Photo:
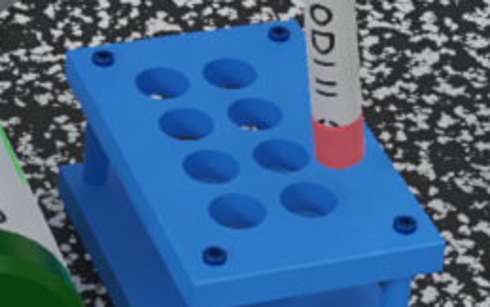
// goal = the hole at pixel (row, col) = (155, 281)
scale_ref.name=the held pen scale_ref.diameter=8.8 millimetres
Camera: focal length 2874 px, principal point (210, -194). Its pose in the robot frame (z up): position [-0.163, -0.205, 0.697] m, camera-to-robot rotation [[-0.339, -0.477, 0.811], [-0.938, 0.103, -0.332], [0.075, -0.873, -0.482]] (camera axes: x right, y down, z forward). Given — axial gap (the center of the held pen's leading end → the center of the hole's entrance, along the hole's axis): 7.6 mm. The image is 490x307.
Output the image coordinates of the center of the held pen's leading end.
(339, 155)

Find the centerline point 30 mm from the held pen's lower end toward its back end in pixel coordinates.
(330, 24)

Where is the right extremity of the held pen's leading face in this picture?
(358, 156)

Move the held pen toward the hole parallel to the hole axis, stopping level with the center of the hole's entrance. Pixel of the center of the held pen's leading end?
(335, 190)

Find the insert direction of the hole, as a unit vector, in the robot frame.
[0.00, 0.00, -1.00]

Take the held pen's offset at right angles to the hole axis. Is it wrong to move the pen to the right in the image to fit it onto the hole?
Yes

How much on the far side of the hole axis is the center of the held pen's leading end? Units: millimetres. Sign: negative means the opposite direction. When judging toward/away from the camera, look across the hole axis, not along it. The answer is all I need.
-8.5

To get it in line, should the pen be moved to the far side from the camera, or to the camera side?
To the far side from the camera, 8.5 mm.

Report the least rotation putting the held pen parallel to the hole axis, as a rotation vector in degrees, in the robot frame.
[10, 4, 0]

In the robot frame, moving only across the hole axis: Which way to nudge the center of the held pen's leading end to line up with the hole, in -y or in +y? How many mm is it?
+y, 5.7 mm

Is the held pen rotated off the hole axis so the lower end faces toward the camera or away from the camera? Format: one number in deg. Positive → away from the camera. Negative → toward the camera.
8

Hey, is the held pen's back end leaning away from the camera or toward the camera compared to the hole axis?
Toward

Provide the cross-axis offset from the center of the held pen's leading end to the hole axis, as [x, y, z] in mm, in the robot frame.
[12.1, 5.7, 0.0]

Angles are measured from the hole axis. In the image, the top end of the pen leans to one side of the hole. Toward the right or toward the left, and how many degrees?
Toward the left, 8°

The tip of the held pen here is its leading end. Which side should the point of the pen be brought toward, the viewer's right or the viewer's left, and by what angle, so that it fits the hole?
The viewer's left, 8°
